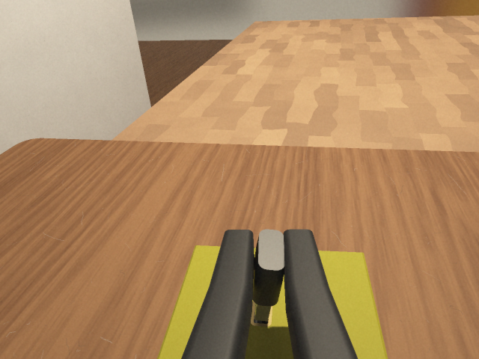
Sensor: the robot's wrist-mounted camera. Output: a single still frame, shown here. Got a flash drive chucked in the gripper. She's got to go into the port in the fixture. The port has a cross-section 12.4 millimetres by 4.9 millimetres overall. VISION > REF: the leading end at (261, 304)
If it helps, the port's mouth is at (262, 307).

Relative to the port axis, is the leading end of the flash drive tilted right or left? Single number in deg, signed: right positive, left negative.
-7

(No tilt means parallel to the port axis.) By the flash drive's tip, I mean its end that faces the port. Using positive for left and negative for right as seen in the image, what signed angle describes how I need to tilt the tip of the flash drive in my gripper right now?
-7°

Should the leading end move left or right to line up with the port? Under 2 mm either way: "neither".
neither

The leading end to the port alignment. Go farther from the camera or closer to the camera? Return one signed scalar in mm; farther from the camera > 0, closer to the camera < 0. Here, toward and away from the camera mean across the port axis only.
+1.1

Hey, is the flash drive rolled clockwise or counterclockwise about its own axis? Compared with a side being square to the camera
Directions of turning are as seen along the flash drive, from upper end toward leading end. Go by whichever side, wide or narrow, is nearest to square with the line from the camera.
counterclockwise

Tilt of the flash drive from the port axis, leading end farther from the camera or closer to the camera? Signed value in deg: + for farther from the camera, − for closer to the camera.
+9

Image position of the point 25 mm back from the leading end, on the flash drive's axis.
(269, 259)

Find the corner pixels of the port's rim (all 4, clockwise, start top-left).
(256, 293), (270, 294), (268, 324), (253, 322)

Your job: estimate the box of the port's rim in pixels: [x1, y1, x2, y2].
[253, 293, 270, 324]

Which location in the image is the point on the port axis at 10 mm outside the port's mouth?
(261, 288)

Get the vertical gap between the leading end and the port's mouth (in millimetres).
3.4 mm

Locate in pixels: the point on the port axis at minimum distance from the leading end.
(261, 301)

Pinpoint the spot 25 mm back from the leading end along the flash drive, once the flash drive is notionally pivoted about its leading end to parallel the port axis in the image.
(259, 249)

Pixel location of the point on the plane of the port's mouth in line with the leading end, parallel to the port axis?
(261, 310)
